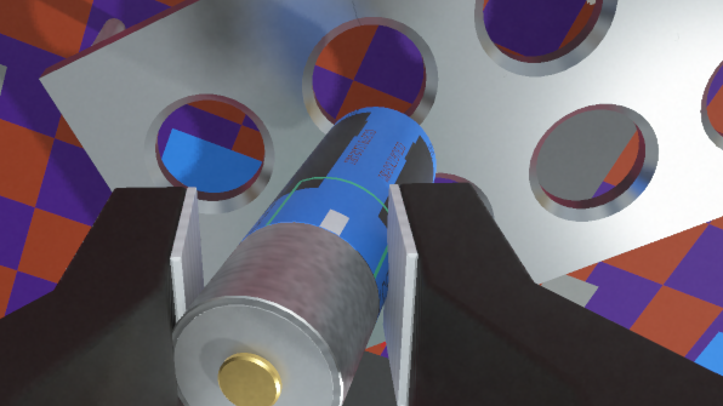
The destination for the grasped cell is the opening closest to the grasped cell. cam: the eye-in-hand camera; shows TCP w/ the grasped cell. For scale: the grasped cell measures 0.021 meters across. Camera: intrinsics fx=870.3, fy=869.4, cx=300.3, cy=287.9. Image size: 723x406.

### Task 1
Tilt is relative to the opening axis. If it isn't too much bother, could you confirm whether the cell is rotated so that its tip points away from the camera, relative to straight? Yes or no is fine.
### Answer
Yes
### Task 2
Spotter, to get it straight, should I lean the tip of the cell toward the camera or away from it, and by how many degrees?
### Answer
Toward the camera, 8°
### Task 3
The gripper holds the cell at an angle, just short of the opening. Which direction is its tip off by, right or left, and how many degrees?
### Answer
Right, 16 degrees
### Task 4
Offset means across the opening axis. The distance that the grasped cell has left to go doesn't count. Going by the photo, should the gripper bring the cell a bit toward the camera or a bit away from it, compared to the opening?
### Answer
A bit toward the camera, 8.0 mm.
